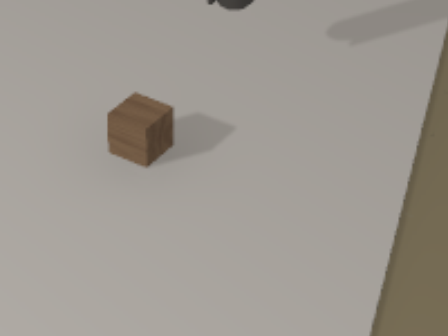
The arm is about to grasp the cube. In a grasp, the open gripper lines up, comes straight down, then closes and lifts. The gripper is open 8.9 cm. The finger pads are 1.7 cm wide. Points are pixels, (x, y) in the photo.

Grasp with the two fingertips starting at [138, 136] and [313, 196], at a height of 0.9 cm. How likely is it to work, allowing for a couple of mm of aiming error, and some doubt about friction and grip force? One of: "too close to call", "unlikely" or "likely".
unlikely
